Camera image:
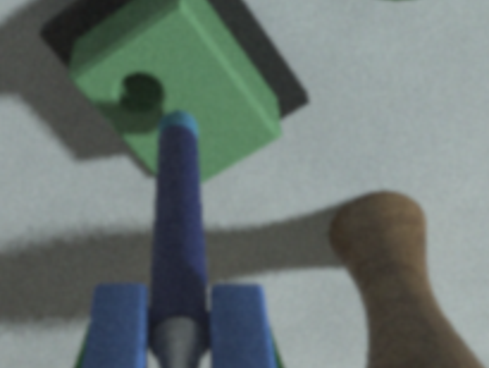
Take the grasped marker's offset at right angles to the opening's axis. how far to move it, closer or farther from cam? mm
closer, 6 mm

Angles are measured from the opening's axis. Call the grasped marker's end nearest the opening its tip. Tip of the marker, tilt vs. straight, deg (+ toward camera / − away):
-10°

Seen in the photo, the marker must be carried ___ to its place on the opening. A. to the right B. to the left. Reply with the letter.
B
